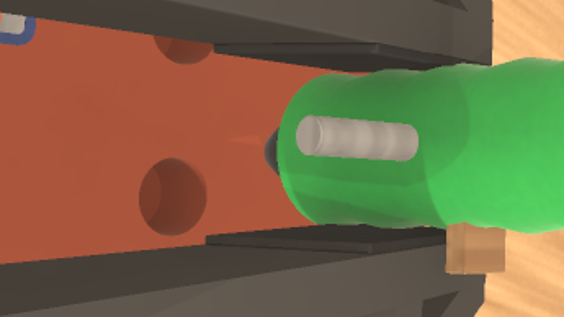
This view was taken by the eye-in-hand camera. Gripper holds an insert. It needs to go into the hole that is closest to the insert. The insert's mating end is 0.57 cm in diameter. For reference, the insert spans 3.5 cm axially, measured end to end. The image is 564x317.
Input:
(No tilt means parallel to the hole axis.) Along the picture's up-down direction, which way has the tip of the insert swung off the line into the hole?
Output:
Downward
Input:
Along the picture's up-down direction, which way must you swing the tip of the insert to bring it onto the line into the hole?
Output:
Upward
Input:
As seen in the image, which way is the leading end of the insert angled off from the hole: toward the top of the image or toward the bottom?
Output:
bottom
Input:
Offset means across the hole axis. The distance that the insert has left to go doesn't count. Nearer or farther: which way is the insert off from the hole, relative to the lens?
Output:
Farther
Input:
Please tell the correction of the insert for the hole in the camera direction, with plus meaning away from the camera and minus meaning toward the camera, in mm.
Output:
-2.0 mm
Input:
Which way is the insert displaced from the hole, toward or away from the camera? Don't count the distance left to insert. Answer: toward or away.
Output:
away
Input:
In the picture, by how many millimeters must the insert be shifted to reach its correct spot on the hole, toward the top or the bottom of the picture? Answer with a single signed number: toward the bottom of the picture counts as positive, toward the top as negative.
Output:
+4.0 mm
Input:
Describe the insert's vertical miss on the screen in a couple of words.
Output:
Too far up
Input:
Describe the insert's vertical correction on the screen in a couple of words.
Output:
Move it down
